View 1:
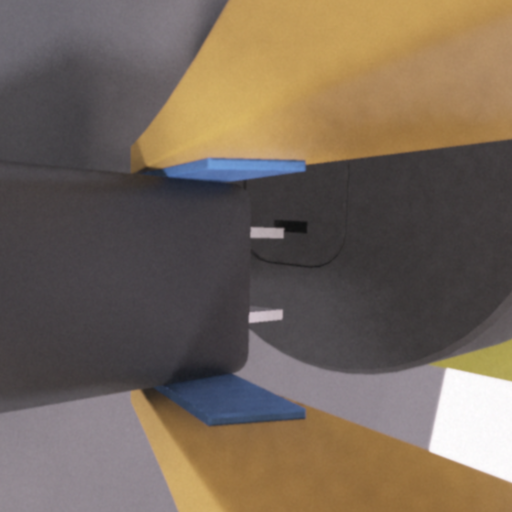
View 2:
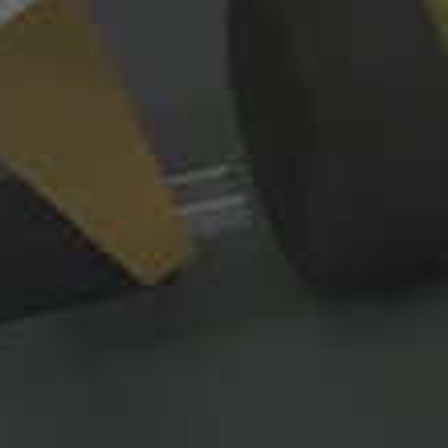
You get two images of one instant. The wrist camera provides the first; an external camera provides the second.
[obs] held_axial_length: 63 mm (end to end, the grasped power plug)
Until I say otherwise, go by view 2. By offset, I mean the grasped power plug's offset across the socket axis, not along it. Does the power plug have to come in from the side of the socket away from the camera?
No
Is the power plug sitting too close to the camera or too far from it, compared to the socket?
Too close
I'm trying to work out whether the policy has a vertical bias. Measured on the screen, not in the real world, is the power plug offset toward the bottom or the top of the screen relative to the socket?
Bottom
